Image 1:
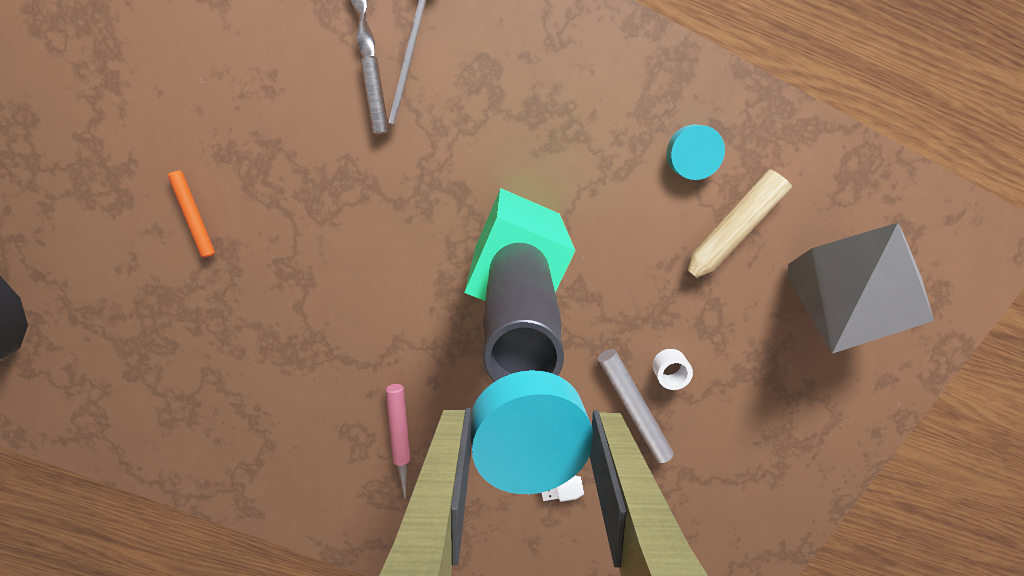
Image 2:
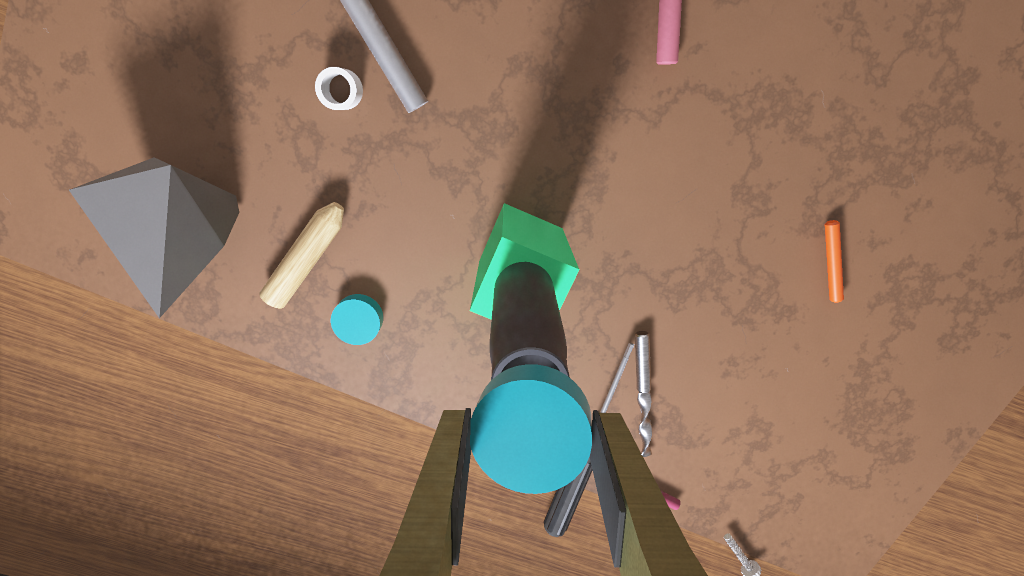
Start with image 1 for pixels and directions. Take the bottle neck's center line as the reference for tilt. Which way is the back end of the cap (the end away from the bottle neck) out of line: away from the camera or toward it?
Away from the camera

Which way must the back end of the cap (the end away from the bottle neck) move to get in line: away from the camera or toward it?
Toward it

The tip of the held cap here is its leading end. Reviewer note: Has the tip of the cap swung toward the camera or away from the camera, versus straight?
The tip has swung 6° toward the camera.

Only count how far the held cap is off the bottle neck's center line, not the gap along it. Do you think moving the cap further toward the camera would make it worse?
No

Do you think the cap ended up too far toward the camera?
No

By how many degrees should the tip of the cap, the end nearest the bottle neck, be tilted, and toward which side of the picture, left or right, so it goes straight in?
7° to the right

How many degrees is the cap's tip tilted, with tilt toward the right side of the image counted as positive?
-7°

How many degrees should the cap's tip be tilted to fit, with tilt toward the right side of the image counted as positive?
7°
